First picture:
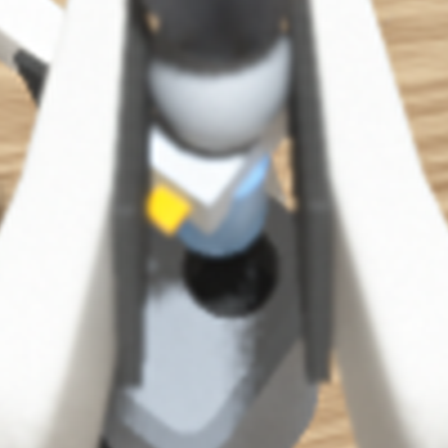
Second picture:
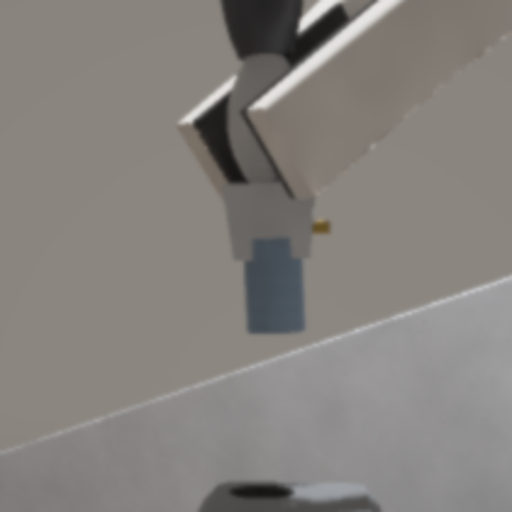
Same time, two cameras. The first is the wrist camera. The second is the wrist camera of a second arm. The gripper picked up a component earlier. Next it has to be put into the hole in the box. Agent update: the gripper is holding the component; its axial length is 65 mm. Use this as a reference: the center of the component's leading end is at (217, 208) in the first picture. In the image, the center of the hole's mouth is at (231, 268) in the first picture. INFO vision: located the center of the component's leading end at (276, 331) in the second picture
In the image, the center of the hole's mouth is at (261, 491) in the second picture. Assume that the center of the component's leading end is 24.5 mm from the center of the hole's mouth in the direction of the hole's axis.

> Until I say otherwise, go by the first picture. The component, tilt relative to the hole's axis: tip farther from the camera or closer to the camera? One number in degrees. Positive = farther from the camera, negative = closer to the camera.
-3
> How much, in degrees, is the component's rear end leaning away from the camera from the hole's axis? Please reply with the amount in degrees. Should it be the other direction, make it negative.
3
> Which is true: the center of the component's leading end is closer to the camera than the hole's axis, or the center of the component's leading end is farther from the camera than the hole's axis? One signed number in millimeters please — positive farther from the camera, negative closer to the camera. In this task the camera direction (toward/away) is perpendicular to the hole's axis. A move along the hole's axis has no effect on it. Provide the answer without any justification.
-1.7
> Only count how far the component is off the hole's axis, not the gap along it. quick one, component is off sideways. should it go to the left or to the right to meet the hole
to the right
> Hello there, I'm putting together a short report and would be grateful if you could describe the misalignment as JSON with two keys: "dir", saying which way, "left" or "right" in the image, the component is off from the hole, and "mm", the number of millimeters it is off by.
{"dir": "left", "mm": 1.3}
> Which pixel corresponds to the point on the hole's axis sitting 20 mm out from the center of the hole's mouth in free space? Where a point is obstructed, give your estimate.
(230, 206)
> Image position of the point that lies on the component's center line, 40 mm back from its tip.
(220, 12)
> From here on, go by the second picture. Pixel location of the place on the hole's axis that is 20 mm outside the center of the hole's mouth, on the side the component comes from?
(262, 361)
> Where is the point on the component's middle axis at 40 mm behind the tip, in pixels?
(264, 53)
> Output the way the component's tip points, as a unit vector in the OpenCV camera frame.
[0.04, 0.99, 0.16]
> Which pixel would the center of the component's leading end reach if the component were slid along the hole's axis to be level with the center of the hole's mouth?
(275, 491)
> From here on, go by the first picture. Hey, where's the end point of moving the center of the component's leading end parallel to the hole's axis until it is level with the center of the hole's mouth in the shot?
(219, 285)
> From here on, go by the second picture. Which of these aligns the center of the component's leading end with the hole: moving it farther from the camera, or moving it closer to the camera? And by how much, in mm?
farther, 0.1 mm
